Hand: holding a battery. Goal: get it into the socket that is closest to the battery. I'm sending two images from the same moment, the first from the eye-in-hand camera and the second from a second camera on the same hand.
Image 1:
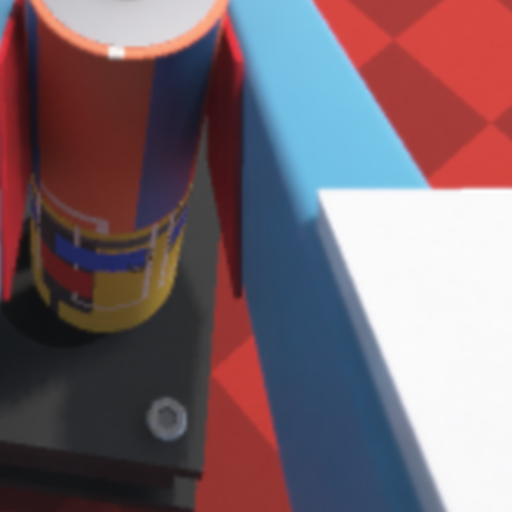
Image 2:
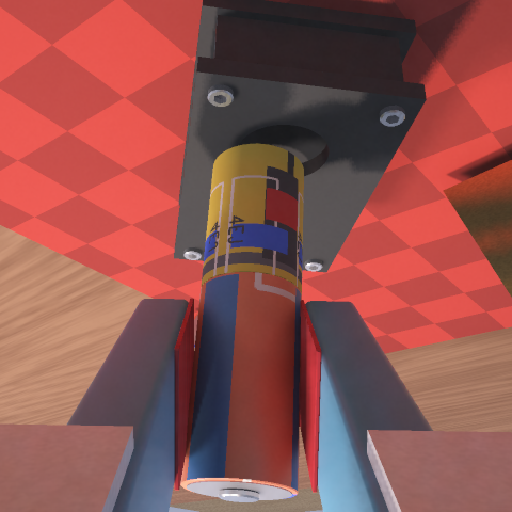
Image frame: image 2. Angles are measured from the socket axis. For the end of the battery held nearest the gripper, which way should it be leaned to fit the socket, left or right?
right

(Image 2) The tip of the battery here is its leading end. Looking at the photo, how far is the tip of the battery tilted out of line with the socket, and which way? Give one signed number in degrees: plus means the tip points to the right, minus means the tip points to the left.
2°

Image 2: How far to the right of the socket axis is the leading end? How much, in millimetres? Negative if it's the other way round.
-5.7

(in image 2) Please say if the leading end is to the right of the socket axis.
No

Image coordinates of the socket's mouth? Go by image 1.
(66, 273)

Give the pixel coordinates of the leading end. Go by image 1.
(103, 259)

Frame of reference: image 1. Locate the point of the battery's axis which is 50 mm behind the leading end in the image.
(119, 74)

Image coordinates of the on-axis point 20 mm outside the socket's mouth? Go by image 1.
(62, 213)

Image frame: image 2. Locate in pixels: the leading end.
(258, 170)

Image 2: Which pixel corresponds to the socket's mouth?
(282, 153)

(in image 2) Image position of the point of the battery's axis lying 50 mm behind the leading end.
(245, 381)

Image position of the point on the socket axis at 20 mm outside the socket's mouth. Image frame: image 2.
(283, 227)

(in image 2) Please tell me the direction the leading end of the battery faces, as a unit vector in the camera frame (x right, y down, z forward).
[0.07, -0.86, 0.51]

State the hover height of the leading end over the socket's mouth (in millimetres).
4.8 mm

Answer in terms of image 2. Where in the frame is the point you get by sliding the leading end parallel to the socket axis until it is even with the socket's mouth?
(258, 153)

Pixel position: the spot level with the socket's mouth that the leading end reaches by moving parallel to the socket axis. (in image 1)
(103, 273)
